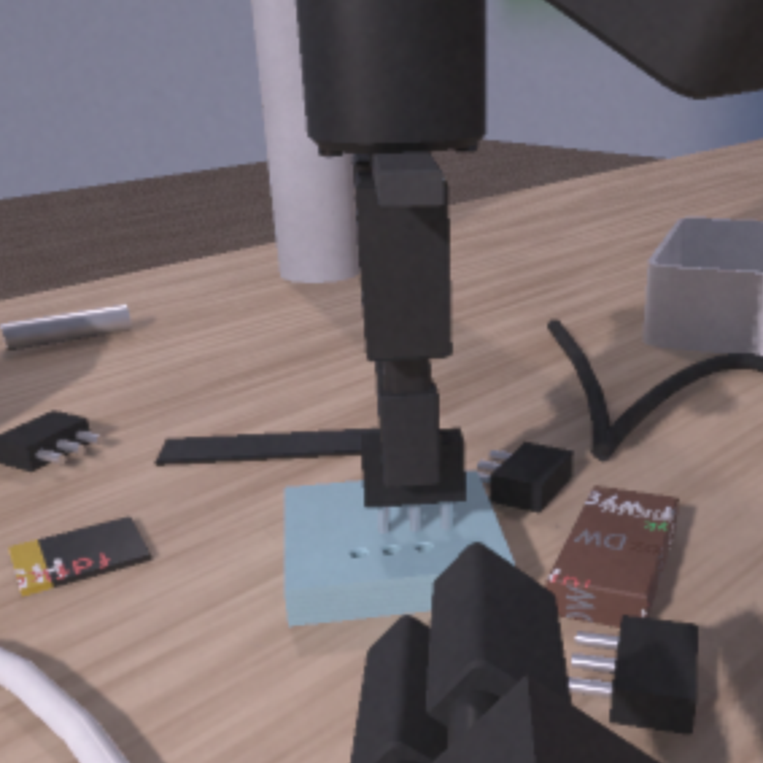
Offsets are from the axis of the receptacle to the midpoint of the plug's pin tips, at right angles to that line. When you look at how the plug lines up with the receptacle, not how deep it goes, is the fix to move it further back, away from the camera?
No
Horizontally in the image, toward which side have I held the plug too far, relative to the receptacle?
The right.
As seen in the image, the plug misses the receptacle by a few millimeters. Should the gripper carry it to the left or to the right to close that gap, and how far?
To the left, 6.3 mm
